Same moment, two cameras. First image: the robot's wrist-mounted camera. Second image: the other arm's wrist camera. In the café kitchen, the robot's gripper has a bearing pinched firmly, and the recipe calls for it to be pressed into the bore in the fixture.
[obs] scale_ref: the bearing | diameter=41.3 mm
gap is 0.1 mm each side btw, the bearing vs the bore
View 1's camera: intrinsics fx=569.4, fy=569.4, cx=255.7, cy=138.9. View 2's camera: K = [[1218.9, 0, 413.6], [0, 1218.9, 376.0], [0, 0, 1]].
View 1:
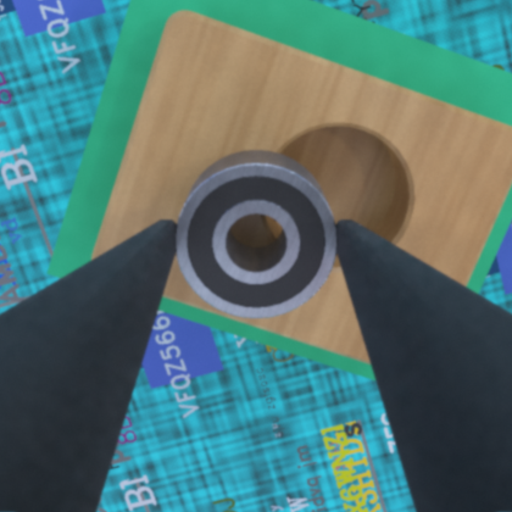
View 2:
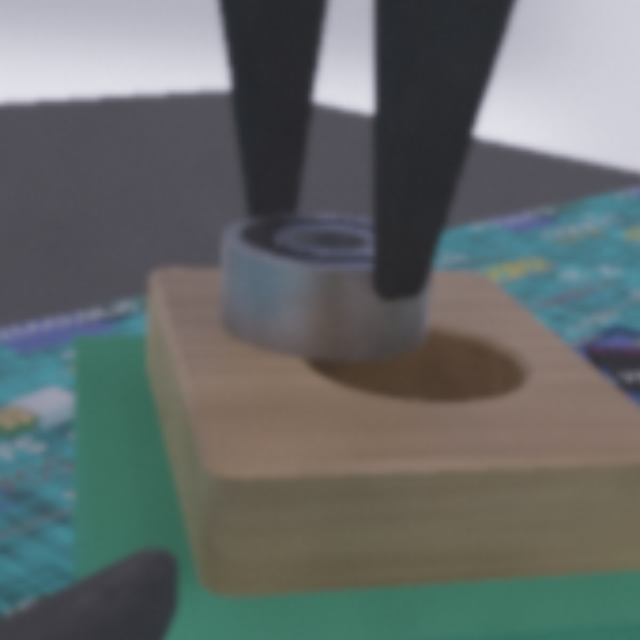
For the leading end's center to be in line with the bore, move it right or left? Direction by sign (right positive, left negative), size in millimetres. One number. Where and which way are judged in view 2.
18

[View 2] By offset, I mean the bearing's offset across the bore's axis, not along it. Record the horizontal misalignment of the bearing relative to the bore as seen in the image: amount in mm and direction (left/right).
18 mm left

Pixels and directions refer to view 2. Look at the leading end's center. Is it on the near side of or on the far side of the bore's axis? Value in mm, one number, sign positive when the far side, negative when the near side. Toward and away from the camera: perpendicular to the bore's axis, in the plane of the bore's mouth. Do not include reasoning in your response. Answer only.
15

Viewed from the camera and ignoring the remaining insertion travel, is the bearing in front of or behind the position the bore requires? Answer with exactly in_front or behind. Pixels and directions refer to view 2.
behind
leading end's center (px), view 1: (256, 221)
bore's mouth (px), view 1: (336, 199)
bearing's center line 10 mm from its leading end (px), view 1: (256, 233)
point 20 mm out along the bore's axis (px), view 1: (348, 222)
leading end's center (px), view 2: (324, 324)
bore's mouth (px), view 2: (416, 358)
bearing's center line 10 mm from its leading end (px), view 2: (327, 276)
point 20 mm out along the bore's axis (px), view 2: (426, 256)
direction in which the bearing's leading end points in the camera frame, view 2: [-0.09, 0.93, 0.35]
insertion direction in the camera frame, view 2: [-0.09, 0.93, 0.35]
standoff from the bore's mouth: 0 mm
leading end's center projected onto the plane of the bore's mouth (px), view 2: (324, 325)
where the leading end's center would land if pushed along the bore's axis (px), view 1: (256, 220)
